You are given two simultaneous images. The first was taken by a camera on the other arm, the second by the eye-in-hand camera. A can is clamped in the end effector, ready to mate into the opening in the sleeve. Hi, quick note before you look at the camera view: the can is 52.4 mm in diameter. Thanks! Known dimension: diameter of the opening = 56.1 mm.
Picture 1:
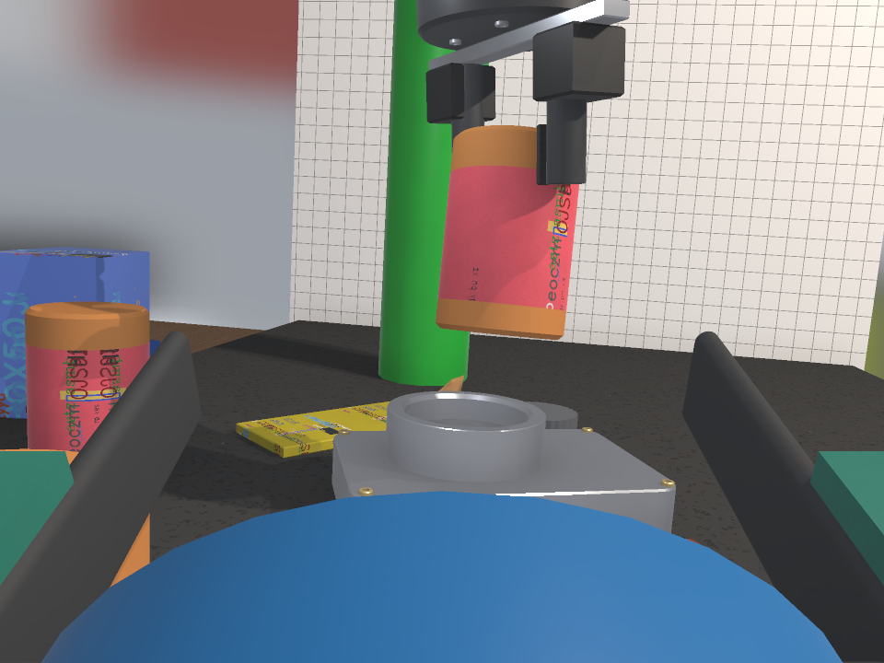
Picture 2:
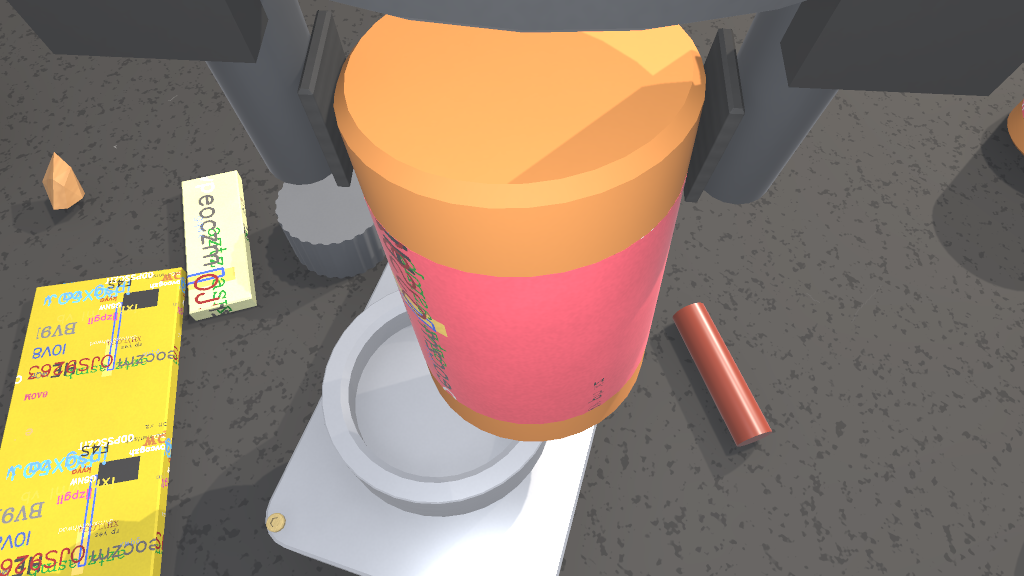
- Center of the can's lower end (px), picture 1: (498, 333)
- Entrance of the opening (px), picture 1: (466, 408)
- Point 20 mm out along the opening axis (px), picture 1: (469, 365)
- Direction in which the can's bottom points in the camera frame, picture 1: [-0.10, 0.99, 0.02]
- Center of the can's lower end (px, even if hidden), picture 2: (534, 342)
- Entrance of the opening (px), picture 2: (440, 381)
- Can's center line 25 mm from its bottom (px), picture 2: (530, 282)
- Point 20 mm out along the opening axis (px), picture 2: (434, 355)
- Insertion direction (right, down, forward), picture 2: [-0.03, 0.49, 0.87]
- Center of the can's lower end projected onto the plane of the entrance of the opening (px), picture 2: (527, 395)
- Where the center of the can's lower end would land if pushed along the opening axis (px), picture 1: (492, 424)
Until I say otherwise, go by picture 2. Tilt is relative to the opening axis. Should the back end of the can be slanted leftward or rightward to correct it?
It should be slanted rightward.
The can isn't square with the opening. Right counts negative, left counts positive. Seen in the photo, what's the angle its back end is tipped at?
4°
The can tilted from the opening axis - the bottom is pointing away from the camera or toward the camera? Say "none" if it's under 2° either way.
Toward
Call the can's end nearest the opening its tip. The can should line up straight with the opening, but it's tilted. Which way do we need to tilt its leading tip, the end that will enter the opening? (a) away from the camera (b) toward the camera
a
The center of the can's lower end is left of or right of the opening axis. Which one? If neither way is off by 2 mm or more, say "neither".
Right
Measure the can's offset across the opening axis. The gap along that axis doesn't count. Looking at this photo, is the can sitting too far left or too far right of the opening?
It's sitting too far right.
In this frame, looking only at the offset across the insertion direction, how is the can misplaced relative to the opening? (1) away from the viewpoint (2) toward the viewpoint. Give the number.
2
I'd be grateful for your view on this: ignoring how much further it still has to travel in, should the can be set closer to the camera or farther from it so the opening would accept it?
farther
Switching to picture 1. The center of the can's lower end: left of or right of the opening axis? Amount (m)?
Right, 0.0116 m
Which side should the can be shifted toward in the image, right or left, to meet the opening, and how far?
Left, 11.6 mm
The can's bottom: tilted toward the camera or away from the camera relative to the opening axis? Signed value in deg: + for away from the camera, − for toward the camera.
-7
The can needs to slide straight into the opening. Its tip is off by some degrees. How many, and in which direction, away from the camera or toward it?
7 degrees, toward the camera.
